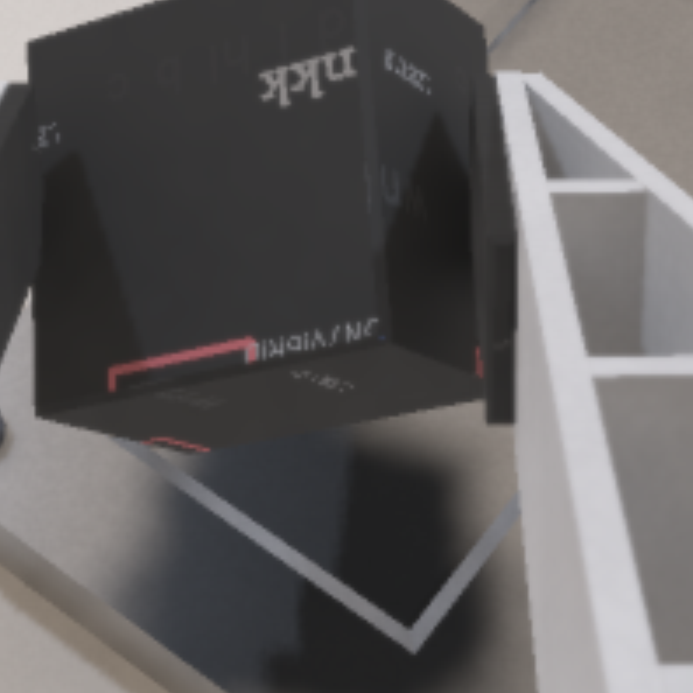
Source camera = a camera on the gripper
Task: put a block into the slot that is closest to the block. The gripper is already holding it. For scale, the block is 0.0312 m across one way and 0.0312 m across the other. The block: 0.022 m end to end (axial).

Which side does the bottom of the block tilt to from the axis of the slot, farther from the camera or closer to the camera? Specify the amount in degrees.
Farther, 15°
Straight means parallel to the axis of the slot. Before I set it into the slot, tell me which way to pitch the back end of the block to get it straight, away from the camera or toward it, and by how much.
Away from the camera by 15°
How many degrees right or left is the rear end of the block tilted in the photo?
28° left.
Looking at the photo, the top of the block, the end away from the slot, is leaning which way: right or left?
left
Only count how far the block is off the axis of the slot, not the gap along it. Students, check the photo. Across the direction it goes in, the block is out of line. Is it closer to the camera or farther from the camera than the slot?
Farther
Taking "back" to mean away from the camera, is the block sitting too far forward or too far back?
too far back
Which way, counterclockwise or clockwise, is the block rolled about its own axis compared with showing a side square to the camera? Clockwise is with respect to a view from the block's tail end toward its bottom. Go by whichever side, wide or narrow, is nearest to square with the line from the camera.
Counterclockwise
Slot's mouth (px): [373, 398]
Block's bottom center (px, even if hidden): [338, 245]
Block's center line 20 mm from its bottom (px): [207, 186]
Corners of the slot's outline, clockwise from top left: [341, 201], [607, 365], [409, 623], [136, 432]
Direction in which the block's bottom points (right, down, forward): [0.50, 0.23, 0.84]
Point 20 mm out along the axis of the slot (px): [366, 290]
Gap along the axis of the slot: 24 mm
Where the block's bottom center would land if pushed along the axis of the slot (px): [349, 381]
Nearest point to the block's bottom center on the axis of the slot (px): [364, 263]
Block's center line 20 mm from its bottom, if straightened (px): [327, 105]
